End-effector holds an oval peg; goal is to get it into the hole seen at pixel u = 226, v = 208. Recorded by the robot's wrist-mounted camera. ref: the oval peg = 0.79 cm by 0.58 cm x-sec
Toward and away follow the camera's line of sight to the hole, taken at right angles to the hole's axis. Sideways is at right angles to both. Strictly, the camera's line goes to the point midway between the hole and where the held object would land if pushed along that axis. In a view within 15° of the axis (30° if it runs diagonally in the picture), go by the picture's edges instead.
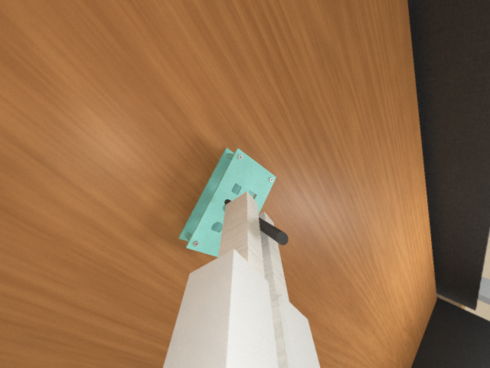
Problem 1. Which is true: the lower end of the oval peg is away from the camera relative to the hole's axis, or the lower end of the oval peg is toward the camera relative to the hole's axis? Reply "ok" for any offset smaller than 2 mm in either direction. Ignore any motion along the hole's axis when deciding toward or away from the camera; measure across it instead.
toward
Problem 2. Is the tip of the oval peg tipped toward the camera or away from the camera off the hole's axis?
away
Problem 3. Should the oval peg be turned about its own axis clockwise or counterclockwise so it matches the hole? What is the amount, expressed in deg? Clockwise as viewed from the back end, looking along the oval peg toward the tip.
Hard to tell from this view: somewhere between 4° counterclockwise and 35° counterclockwise. I'd look again from closer, or from another side.
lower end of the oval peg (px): (228, 203)
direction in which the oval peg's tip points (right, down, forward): [-0.41, -0.13, 0.90]
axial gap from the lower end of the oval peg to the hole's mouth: 7.8 mm
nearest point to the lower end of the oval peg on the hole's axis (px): (231, 210)
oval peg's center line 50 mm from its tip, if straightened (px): (268, 222)
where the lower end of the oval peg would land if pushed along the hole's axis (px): (223, 201)
